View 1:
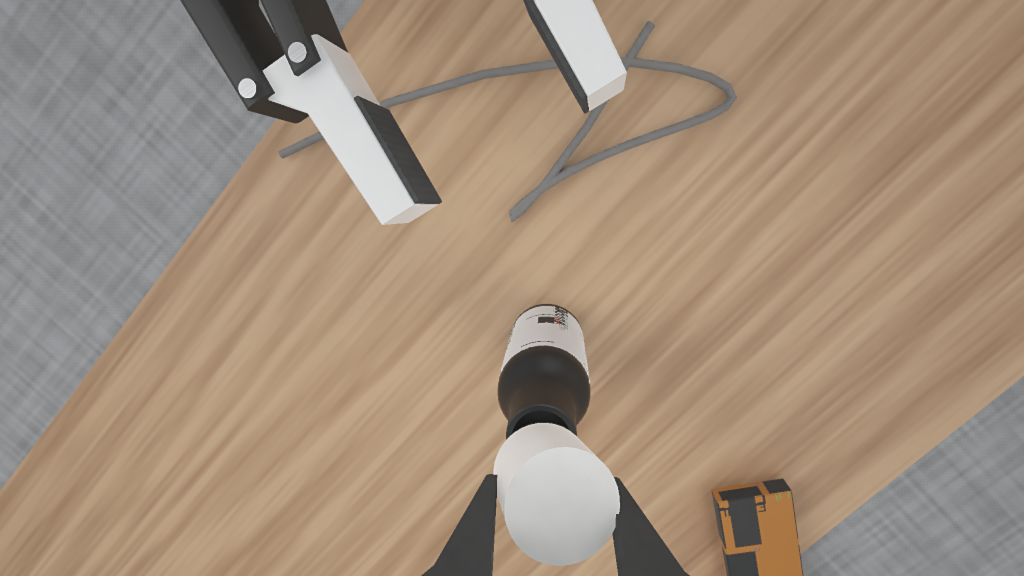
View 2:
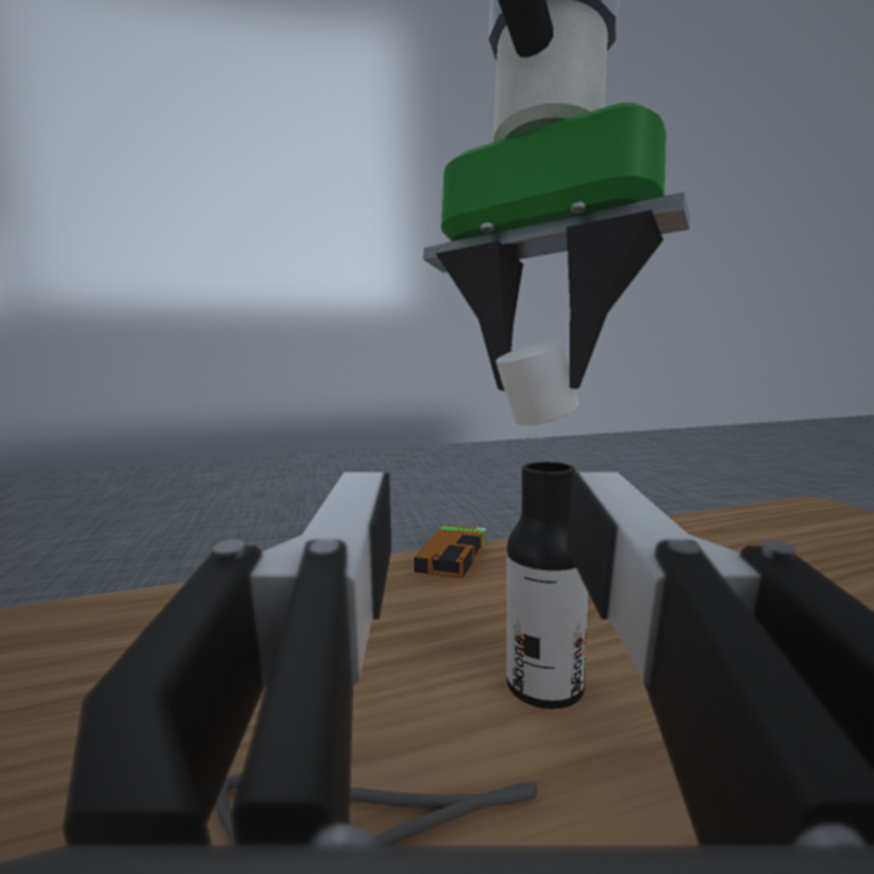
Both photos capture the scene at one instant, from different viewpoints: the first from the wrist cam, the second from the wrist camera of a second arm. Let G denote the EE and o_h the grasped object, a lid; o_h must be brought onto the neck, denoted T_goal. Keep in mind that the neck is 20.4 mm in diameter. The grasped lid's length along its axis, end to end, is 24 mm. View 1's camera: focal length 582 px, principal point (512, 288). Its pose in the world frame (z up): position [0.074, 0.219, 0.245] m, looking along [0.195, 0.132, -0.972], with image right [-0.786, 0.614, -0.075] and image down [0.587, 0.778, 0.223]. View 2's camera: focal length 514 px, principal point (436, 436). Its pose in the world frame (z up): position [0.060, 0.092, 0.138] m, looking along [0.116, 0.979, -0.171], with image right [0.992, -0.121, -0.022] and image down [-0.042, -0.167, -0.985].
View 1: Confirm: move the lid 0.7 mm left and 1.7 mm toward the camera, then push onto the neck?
No. That move goes the wrong way. Swing the lid's tail end 11.0° left and 14.6° away from the camera, pivoting on its leading end. Shift the lid 0.7 mm left and 1.7 mm away from the camera. Then slide it straight on.
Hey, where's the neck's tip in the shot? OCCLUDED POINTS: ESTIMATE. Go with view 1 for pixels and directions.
(541, 437)
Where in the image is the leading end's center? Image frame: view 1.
(542, 471)
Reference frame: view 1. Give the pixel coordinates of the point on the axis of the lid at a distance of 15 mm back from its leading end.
(554, 491)
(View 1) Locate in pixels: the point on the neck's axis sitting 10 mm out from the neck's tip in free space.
(540, 455)
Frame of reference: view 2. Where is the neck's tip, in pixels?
(548, 467)
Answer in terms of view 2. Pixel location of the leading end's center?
(545, 412)
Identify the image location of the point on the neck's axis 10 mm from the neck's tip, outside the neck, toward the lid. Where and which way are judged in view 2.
(548, 441)
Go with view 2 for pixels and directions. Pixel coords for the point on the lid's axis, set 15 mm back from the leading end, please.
(535, 375)
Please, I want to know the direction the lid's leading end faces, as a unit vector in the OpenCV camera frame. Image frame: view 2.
[0.31, 0.91, 0.26]
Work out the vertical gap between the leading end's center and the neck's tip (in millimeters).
21.2
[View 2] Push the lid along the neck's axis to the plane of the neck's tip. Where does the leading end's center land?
(545, 467)
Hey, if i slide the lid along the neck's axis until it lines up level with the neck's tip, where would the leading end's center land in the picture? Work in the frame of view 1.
(543, 432)
